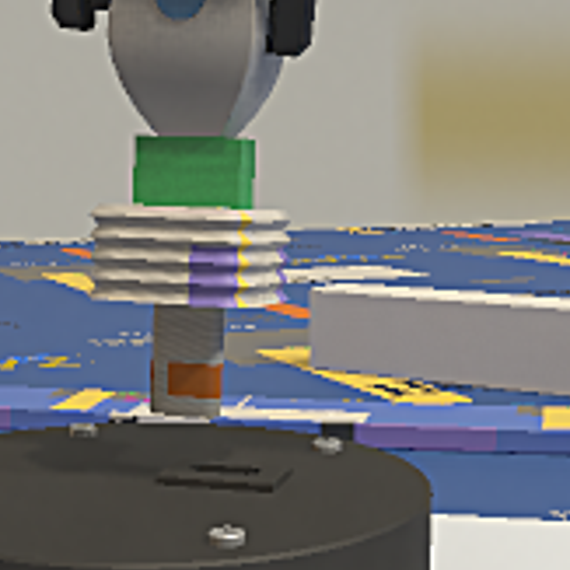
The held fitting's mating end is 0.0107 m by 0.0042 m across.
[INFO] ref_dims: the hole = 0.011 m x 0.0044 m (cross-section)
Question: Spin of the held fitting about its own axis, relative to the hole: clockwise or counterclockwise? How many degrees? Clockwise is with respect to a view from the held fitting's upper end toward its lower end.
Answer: 1° counterclockwise
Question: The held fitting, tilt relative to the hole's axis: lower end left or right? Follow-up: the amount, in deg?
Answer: 3° left
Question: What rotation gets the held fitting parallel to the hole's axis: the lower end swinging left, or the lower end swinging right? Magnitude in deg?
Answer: 3° right
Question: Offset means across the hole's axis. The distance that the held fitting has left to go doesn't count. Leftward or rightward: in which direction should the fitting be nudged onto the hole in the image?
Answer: Rightward
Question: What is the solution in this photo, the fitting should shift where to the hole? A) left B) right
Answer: B
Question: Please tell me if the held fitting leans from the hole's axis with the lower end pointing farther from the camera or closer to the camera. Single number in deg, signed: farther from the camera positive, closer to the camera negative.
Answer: -3
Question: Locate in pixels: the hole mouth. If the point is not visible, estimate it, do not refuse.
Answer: (224, 469)
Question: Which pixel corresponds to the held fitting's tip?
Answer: (184, 414)
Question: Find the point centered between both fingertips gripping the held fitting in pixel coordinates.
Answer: (176, 41)
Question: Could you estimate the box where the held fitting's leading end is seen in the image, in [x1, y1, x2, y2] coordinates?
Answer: [150, 411, 218, 418]
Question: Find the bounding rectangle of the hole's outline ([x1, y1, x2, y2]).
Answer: [187, 464, 261, 474]
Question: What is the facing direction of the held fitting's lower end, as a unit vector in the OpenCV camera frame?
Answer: [-0.04, 1.00, 0.04]
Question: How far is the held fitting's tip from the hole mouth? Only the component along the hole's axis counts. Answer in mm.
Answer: 7.7 mm
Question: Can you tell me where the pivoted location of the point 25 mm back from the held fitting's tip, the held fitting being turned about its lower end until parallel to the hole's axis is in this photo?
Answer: (183, 243)
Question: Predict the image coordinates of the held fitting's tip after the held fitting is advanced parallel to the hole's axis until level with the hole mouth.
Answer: (184, 466)
